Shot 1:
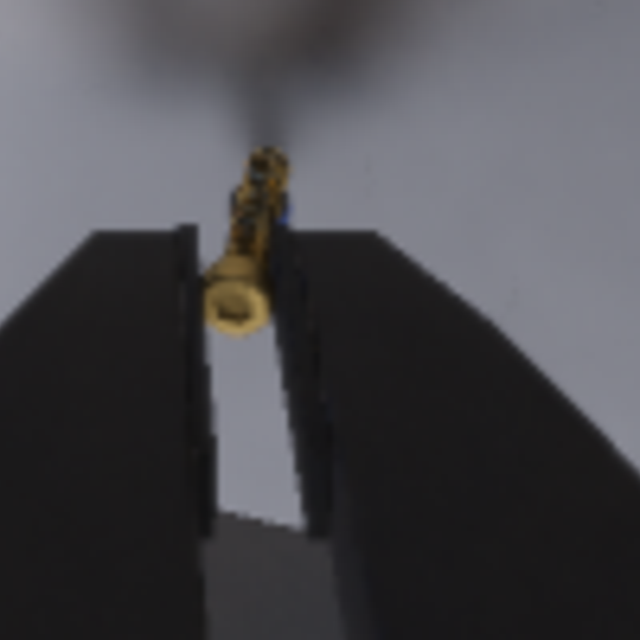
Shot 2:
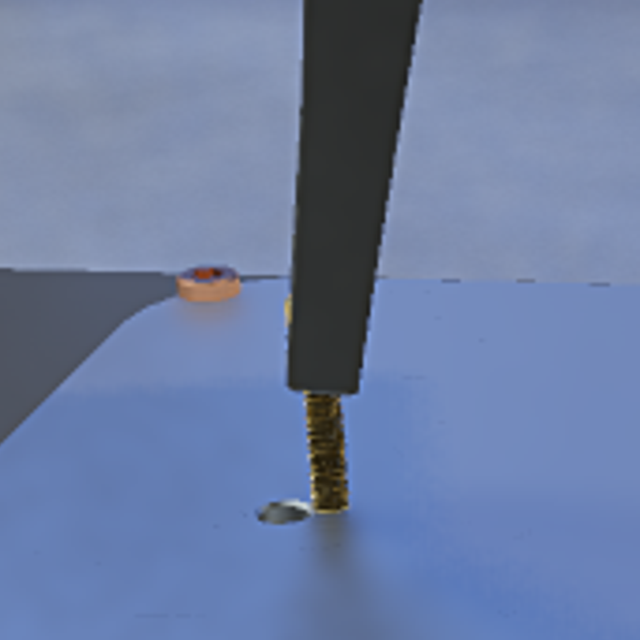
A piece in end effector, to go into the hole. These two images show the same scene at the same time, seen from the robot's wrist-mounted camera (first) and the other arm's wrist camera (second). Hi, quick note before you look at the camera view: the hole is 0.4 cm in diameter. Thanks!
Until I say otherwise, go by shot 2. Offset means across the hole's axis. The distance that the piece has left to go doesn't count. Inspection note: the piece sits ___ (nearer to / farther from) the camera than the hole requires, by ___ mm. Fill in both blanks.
Nearer to, 0.7 mm

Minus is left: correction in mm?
-3.6 mm

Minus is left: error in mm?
3.6 mm

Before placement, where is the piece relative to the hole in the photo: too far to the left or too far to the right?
It's too far to the right.

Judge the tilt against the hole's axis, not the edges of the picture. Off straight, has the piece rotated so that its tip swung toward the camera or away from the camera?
Toward the camera

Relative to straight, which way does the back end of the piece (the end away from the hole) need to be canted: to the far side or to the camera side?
Camera side

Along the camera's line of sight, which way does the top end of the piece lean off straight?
Away from the camera
